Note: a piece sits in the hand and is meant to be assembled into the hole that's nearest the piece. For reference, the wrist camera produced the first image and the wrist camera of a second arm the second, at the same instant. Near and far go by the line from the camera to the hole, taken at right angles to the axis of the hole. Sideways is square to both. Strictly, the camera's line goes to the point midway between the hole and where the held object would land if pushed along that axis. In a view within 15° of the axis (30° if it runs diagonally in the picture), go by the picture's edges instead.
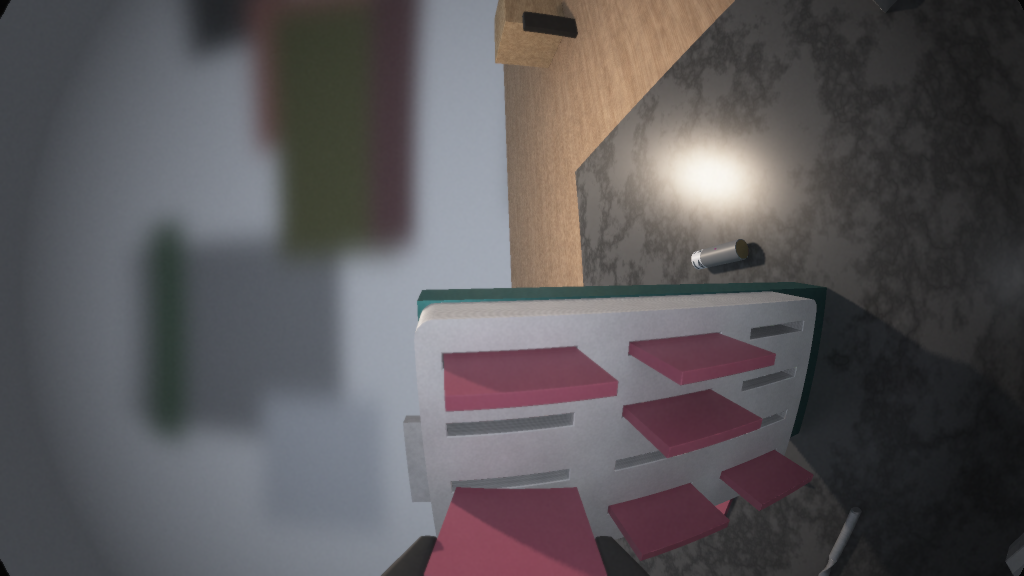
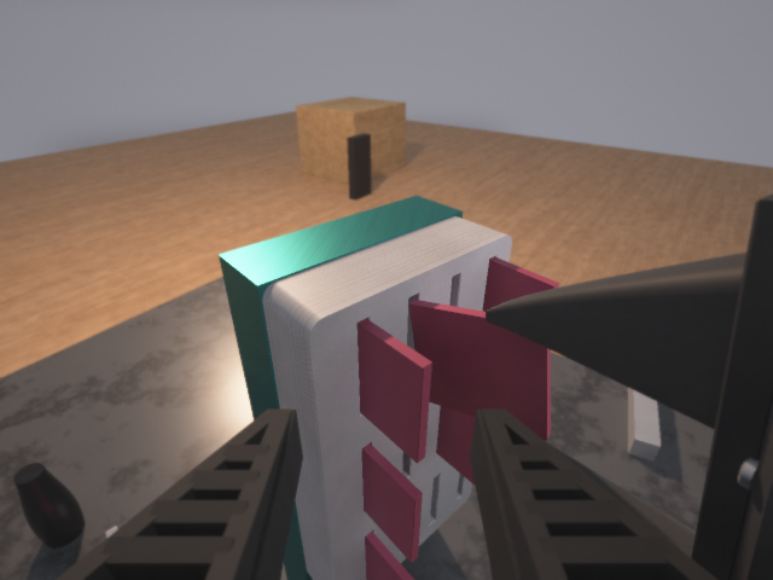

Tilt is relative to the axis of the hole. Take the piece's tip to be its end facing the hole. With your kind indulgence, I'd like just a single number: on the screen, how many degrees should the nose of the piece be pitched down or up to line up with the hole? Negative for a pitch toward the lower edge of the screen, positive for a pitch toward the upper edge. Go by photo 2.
+16°
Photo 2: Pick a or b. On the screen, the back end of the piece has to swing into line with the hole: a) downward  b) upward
a
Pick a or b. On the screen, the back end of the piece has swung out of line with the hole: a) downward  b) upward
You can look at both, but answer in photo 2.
b
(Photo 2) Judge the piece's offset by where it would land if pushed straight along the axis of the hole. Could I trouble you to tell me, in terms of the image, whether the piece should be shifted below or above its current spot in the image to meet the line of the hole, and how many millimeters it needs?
Above, 1 mm
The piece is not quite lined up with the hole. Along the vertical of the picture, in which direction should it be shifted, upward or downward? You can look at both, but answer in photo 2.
Upward
